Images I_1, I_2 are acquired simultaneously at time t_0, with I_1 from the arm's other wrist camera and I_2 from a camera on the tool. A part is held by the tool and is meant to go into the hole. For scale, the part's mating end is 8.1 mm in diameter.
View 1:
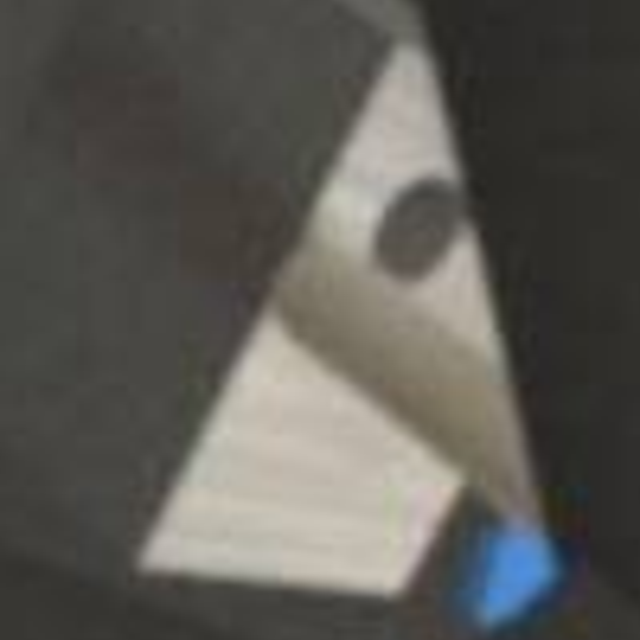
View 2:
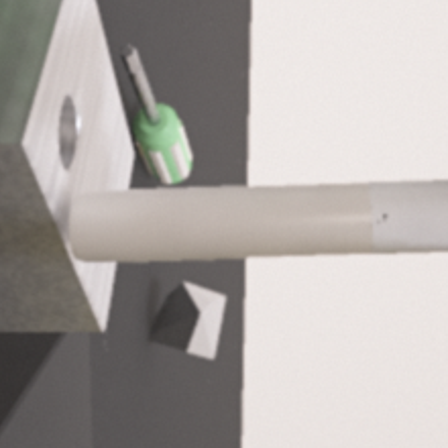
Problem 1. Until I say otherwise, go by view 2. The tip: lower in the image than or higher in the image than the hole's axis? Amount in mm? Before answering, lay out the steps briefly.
Tip at [78, 226], hole at [70, 132]
Gap along the axis ≈ 1.2 mm
Pushed straight in, it lands at [68, 226]
Its miss has a component of 94.7 px down in the image
Scale that way ≈ 8.74 px/mm
Offset = 94.7 / 8.74 = 10.8 mm
Answer: 10.8 mm lower
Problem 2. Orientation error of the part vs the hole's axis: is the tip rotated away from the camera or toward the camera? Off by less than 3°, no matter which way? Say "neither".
neither
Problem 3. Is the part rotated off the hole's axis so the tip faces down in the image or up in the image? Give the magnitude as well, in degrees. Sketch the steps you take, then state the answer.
Tip at [78, 226]
30 mm back along its center line: [339, 218]
If it were straight, that would be at [339, 226]
The difference has a component of 8.3 px up in the image
At about 8.87 px/mm, that's 8.3 / 8.87 = 0.9 mm
Its back end leans asin(0.9 / 30) = 2° that way, so its tip points down in the image
Answer: 2° down
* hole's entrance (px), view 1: [421, 233]
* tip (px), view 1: [313, 290]
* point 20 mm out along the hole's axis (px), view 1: [603, 381]
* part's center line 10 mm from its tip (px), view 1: [408, 364]
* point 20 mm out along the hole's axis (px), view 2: [242, 132]
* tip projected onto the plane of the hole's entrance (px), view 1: [302, 281]
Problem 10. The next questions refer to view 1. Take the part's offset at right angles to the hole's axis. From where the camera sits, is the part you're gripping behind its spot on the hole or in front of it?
In front
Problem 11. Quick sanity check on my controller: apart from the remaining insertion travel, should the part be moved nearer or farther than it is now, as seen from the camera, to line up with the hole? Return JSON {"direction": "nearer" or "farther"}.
{"direction": "farther"}
